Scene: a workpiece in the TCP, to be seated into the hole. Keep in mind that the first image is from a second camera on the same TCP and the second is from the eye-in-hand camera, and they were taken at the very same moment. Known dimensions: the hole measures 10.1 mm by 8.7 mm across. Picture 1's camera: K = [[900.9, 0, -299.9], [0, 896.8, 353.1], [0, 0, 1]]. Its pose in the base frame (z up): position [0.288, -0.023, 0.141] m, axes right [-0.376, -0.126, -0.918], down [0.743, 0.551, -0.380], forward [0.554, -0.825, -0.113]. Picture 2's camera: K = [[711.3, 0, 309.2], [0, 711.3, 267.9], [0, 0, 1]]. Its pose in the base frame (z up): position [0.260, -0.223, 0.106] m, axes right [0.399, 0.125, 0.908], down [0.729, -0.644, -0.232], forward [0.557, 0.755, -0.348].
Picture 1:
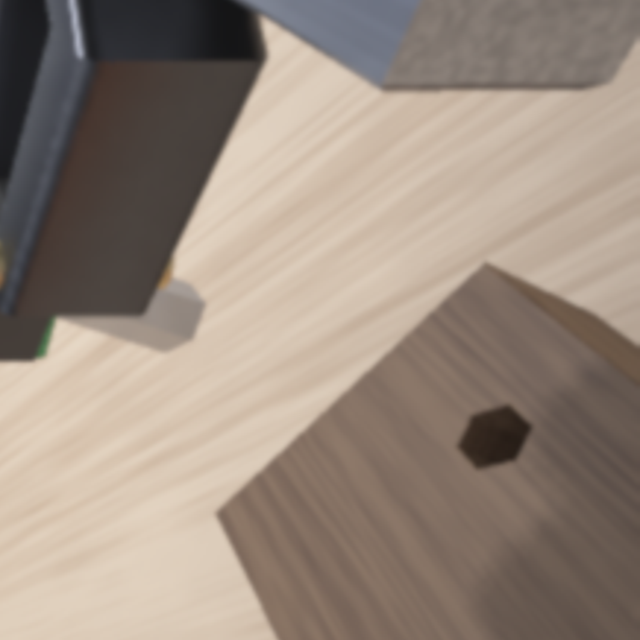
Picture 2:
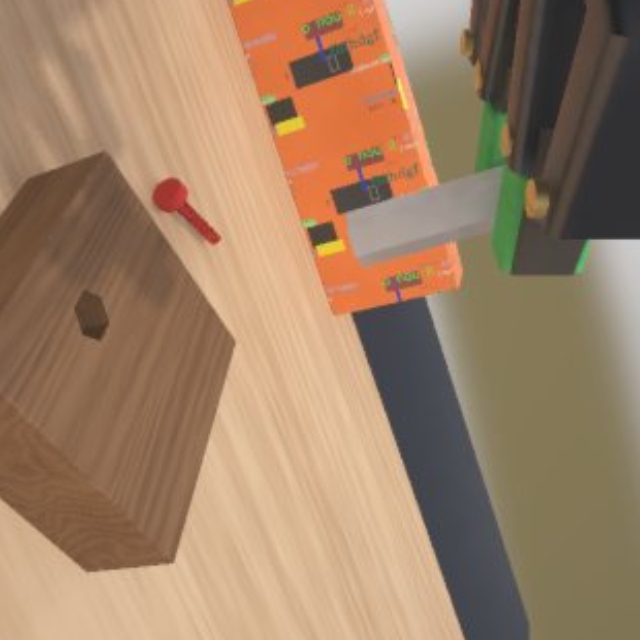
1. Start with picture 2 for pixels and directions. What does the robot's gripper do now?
Tilt the workpiece's tail end 7° toward the viewer, pivoting on its tip. Shift the workpiece 1 mm toward the bottom of the picture and 4 mm toward the viewer. Then guide it straight in.
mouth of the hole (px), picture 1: (492, 436)
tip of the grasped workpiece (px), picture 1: (177, 318)
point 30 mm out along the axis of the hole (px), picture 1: (311, 355)
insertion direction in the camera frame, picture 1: [0.92, 0.38, 0.11]
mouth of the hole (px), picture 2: (93, 315)
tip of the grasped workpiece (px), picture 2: (354, 240)
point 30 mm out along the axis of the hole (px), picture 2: (233, 278)
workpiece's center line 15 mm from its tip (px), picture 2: (442, 214)
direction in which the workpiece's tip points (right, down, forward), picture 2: [-0.94, 0.27, 0.23]
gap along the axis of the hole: 51 mm
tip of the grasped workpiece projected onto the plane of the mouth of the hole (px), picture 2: (104, 306)
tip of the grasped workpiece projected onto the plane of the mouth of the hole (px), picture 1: (501, 462)
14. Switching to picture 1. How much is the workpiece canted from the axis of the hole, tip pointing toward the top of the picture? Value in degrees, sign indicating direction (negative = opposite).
+5
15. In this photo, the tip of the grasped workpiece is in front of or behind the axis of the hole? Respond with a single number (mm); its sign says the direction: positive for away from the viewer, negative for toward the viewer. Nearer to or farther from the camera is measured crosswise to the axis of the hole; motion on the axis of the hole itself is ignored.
-3
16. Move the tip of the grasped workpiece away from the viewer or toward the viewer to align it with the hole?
away
